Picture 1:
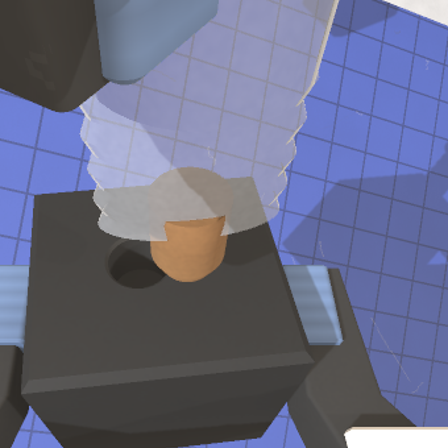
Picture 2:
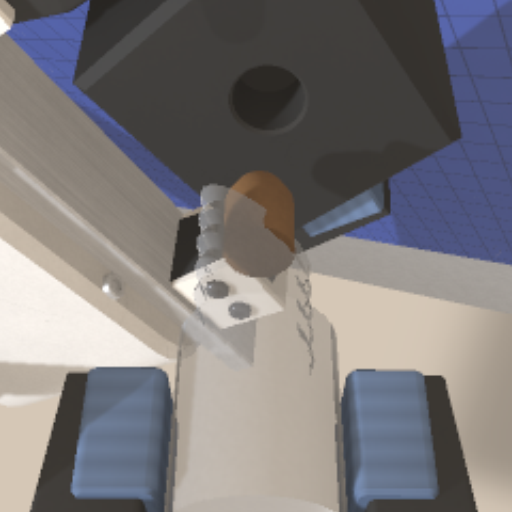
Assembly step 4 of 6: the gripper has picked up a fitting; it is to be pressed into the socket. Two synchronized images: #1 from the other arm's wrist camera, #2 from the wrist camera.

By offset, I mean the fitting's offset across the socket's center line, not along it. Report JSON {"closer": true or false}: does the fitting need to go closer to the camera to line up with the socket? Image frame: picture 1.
{"closer": false}
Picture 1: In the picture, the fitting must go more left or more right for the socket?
More left
